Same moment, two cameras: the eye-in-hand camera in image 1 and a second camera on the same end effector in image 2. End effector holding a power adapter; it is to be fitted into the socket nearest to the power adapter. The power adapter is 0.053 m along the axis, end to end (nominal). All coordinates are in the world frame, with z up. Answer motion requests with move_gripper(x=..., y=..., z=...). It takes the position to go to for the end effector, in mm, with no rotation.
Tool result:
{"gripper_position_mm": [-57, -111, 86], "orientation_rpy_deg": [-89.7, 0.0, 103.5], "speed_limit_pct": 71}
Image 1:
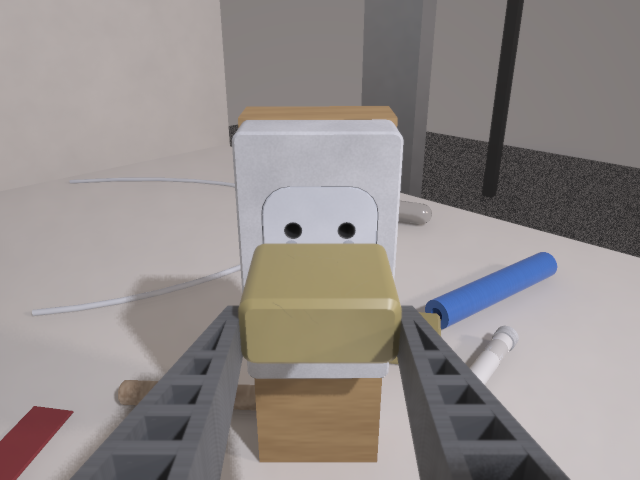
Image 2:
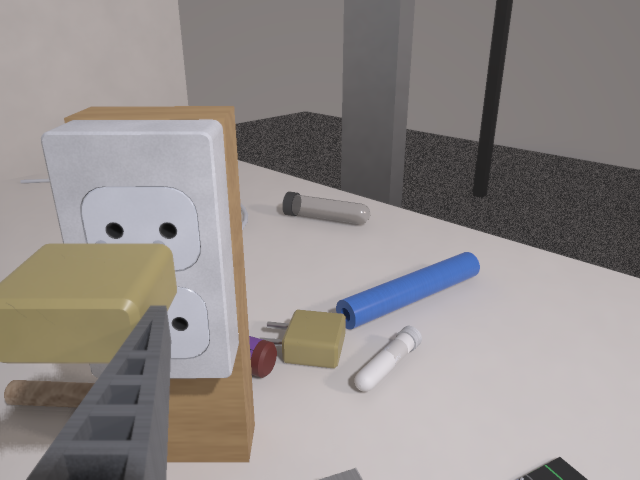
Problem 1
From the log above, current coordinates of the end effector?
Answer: [-57, -111, 86]
